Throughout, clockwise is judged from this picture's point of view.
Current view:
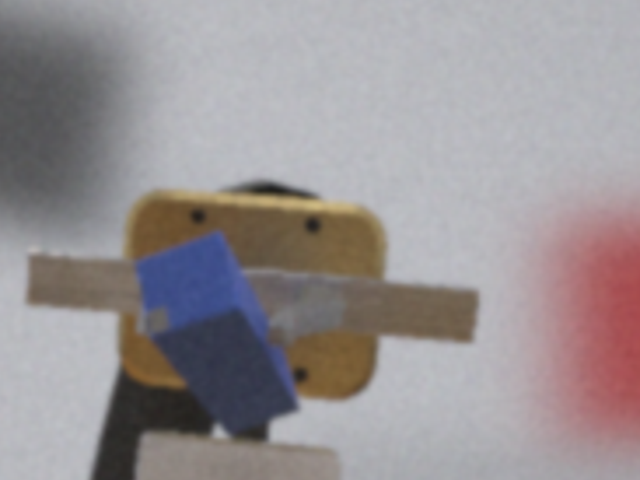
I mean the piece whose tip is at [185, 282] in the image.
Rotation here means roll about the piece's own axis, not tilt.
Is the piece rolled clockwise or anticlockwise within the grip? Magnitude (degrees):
19.9° anticlockwise
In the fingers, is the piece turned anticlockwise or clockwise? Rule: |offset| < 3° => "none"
anticlockwise
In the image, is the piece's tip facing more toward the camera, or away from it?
toward
